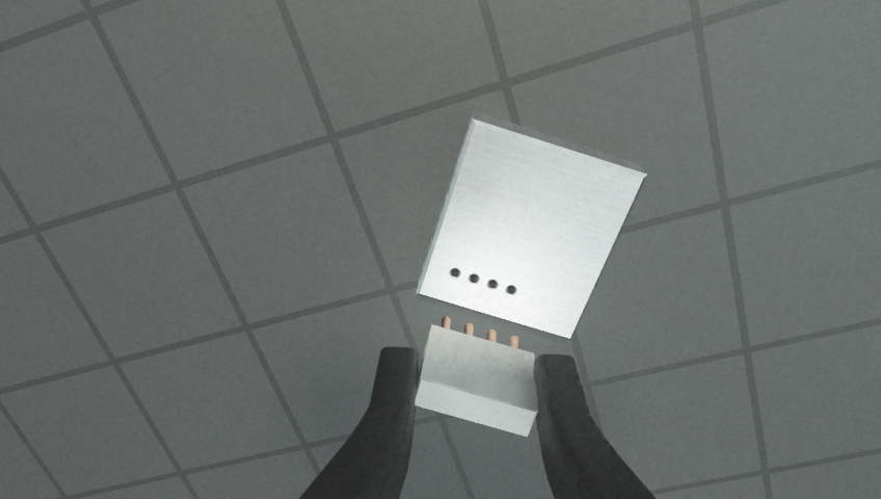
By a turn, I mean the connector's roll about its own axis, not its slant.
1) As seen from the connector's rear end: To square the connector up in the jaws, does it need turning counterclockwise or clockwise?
counterclockwise
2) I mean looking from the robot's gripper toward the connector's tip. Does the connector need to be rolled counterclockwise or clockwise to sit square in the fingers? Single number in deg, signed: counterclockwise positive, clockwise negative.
13
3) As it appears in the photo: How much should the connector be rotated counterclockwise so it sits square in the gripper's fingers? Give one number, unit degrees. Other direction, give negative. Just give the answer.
13
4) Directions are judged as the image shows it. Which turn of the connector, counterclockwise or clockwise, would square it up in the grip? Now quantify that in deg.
counterclockwise, 13 degrees
